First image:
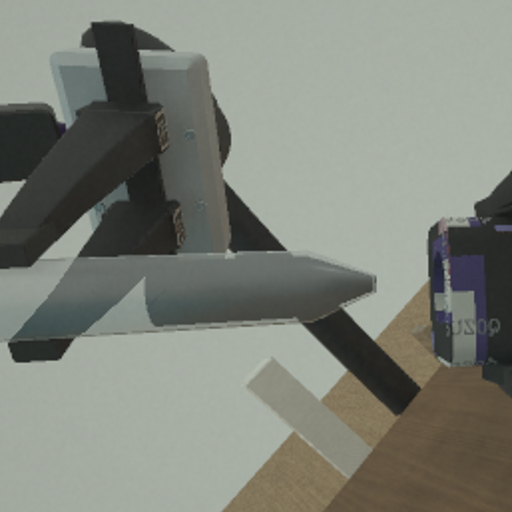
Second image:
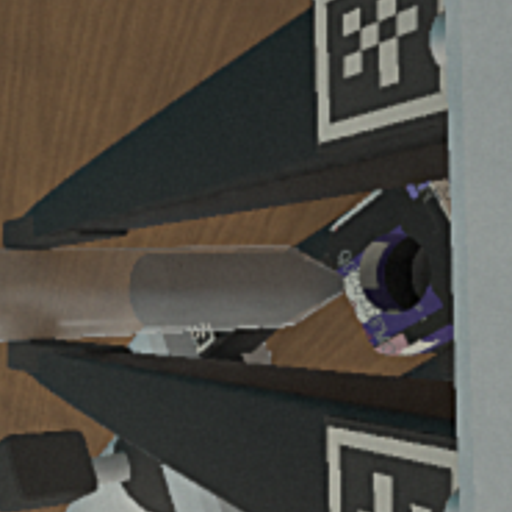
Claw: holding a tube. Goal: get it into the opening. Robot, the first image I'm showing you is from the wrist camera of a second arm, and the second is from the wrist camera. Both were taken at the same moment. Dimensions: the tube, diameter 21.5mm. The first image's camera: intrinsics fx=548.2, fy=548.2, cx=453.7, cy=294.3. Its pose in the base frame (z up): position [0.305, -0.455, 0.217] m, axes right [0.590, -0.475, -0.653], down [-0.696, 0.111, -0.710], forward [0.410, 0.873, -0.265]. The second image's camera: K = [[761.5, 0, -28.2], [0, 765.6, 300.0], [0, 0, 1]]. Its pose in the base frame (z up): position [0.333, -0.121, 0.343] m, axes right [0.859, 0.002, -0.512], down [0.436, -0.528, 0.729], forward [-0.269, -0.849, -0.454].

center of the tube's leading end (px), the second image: (339, 284)
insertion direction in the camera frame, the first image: [0.98, -0.05, 0.19]
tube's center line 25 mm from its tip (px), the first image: (290, 287)
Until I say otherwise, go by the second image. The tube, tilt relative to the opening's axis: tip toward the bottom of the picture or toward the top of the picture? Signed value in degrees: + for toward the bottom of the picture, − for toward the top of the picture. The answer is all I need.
-1
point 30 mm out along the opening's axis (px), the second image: (313, 274)
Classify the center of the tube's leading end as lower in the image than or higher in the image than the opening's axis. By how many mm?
3 mm lower
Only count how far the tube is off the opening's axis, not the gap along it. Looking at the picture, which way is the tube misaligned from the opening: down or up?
Down
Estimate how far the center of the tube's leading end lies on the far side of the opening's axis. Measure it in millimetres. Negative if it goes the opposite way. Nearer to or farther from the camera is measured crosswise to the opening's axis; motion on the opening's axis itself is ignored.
0
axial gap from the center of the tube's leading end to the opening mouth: 20 mm
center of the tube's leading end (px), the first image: (375, 283)
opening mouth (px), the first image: (439, 287)
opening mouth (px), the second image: (392, 273)
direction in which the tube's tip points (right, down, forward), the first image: [0.97, -0.05, 0.23]
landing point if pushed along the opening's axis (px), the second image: (391, 283)
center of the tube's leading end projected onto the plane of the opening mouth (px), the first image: (439, 280)
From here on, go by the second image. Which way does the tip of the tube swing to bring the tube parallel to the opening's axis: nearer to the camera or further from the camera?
further
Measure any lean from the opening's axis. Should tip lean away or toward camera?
away
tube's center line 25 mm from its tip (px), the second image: (266, 286)
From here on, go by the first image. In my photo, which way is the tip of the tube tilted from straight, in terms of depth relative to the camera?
Away from the camera
